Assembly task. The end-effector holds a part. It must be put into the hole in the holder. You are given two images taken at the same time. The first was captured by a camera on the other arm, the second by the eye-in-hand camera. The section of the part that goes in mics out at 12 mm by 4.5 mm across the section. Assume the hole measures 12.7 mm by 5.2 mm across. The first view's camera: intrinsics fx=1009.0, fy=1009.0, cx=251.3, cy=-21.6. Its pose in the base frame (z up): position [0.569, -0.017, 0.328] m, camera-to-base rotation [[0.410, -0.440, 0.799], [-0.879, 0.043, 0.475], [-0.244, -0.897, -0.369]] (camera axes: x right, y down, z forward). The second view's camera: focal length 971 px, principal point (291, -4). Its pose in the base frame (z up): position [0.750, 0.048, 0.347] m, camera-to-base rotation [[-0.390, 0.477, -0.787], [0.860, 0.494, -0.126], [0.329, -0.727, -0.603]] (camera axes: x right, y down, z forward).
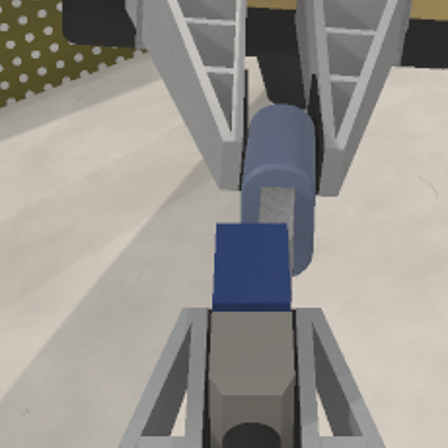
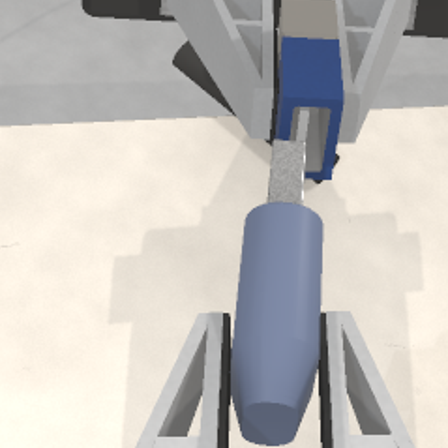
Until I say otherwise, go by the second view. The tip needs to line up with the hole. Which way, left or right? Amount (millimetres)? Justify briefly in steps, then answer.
Tip at (286, 166), hole at (307, 140)
Gap along the axis ≈ 2.6 mm
Pushed straight in, it lands at (286, 153)
Its miss has a component of 21.9 px left
Scale that way ≈ 7.06 px/mm
Offset = 21.9 / 7.06 = 3.1 mm
Answer: 3.1 mm right

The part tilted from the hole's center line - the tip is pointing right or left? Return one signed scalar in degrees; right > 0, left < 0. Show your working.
Tip at (286, 166)
30 mm back along its center line: (273, 371)
If it were straight, that would be at (289, 357)
The difference has a component of 17.3 px left
At about 8.58 px/mm, that's 17.3 / 8.58 = 2.0 mm
Its rear end leans asin(2.0 / 30) = 4° that way, so its tip points right
Answer: 4

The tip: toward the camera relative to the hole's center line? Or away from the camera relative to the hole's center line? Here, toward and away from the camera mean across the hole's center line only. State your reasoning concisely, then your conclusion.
The second view: tip at (286, 166), hole at (307, 140)
The first view: tip at (274, 278), hole at (251, 275)
Let g be the gap along the axis, d the offset away from the second view's camera, and s the offset to the right in the second view
s ≈ -3.1 mm
In the second view it looks 3.6 mm out along the axis: 0.71 g + 0.71 d + 0.01 s = 3.6
In the first view it looks -0.4 mm out along the axis: 0.67 g - 0.74 d + 0.08 s = -0.4
Solving: g = 2.6 mm, d = 2.5 mm
Answer: Away

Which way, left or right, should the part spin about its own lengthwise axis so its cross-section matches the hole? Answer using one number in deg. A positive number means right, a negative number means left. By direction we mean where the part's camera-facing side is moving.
1

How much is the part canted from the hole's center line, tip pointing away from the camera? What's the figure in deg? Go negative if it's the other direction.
-6

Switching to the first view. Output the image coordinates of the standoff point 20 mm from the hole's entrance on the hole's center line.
(251, 175)

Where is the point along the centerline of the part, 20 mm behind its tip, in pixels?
(279, 193)

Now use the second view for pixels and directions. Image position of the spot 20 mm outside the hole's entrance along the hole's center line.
(312, 255)

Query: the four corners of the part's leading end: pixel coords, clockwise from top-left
(273, 138), (306, 141), (299, 193), (268, 190)

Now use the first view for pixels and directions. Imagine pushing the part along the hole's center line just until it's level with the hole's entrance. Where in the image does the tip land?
(274, 293)

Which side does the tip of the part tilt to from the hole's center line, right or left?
Left
